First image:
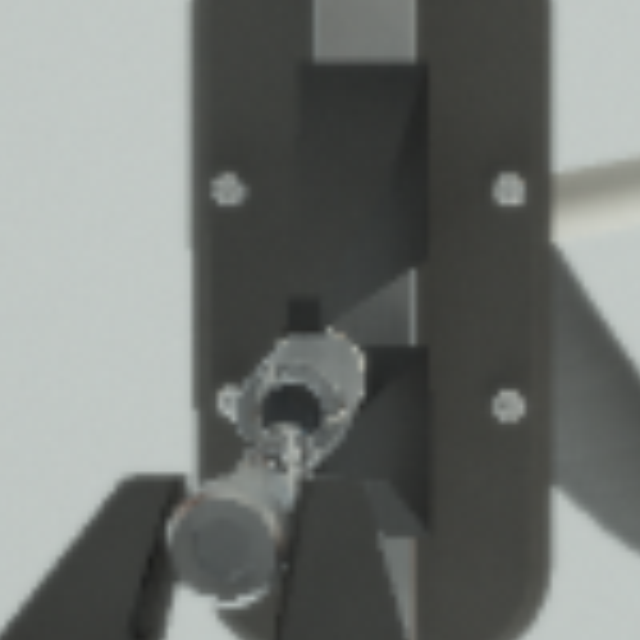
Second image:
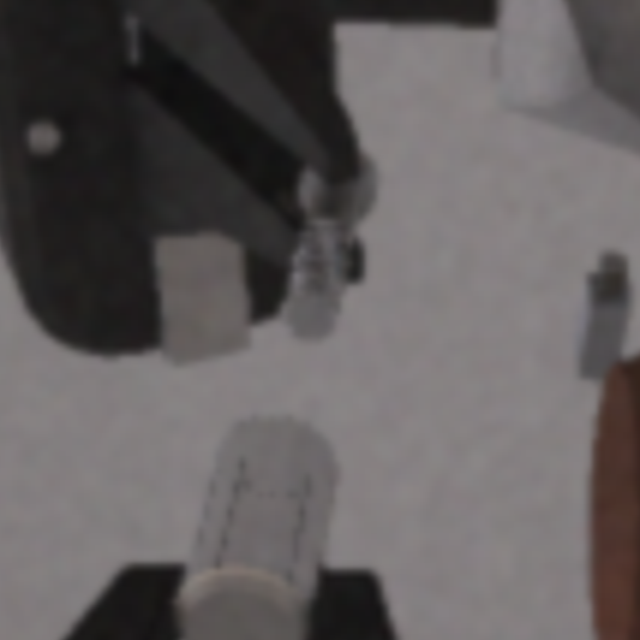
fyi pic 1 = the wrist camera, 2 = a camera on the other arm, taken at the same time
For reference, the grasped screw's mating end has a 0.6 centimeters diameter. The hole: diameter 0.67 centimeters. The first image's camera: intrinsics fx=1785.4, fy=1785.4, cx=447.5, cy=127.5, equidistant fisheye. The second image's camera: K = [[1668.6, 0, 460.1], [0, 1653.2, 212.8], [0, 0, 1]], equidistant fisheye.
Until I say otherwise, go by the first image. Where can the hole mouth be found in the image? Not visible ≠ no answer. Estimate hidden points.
(289, 415)
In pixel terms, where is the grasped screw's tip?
(285, 453)
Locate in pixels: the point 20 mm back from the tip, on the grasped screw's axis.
(251, 506)
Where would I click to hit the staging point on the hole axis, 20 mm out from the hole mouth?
(260, 456)
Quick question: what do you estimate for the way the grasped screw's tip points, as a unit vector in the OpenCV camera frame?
[0.05, -0.04, 1.00]
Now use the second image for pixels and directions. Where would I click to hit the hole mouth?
(277, 463)
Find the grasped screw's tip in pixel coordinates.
(309, 319)
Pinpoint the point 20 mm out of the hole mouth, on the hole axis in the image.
(302, 349)
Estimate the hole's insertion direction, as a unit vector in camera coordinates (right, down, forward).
[-0.04, 0.47, -0.88]
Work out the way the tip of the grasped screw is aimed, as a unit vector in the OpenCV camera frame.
[-0.04, 0.47, -0.88]
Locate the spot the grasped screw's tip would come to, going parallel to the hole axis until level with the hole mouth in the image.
(283, 441)
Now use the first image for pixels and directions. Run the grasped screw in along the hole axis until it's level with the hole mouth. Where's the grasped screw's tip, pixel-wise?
(314, 408)
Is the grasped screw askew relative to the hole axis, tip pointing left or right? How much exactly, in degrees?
0°
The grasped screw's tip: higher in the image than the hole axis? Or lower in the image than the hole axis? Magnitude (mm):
0.8 mm higher
